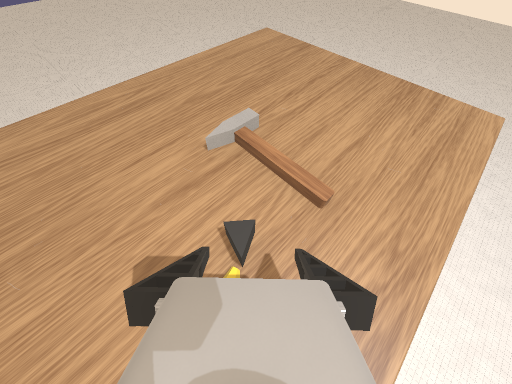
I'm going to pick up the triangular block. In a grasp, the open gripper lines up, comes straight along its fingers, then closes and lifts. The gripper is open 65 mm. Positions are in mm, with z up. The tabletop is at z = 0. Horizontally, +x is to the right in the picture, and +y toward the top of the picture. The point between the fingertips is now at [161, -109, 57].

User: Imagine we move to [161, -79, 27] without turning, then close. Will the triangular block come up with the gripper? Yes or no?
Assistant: Yes

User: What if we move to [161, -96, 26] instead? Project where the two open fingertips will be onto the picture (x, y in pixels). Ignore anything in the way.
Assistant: [216, 248] and [287, 250]

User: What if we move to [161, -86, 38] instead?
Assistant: [216, 233] and [288, 234]

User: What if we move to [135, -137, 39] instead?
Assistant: [173, 295] and [259, 297]

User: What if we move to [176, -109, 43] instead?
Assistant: [230, 256] and [309, 258]

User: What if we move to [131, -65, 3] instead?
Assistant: [194, 227] and [253, 229]

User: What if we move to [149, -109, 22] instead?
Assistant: [201, 263] and [273, 265]

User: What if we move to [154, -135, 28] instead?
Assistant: [201, 294] and [282, 296]

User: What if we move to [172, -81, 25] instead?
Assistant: [230, 234] and [297, 235]
